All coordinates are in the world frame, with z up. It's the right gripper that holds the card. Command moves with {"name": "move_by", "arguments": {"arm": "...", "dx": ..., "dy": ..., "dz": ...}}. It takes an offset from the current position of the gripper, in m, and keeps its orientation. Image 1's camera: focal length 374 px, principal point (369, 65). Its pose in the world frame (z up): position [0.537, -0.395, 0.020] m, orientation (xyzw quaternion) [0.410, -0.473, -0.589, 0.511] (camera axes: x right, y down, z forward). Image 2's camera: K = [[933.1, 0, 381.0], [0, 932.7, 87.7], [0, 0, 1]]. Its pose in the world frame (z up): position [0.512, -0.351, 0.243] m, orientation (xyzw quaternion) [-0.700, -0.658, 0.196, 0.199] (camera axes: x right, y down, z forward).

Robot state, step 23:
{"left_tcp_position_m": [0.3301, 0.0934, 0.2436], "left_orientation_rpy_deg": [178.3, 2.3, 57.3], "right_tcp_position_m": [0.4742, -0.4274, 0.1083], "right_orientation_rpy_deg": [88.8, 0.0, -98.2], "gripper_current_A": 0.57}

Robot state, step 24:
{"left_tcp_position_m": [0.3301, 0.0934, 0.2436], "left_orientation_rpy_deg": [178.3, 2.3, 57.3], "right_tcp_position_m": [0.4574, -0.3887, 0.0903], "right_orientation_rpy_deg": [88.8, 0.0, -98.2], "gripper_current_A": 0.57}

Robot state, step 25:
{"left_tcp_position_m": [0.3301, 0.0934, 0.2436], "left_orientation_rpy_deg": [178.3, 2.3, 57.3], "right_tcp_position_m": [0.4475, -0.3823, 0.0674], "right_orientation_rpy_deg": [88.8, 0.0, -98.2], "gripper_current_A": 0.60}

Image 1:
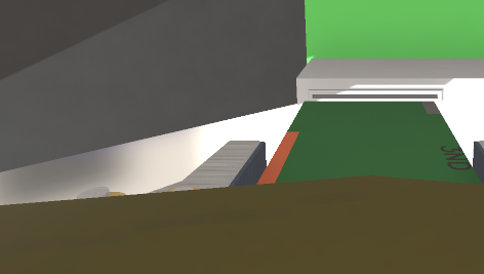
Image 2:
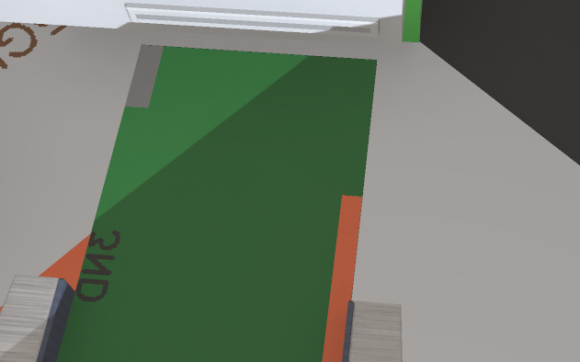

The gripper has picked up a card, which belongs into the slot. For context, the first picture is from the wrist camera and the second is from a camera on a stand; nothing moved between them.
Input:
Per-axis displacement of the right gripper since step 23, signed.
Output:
[-0.0267, 0.0451, -0.0409]
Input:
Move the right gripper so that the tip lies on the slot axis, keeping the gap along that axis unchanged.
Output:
{"name": "move_by", "arguments": {"arm": "right", "dx": -0.0004, "dy": -0.0027, "dz": 0.0001}}
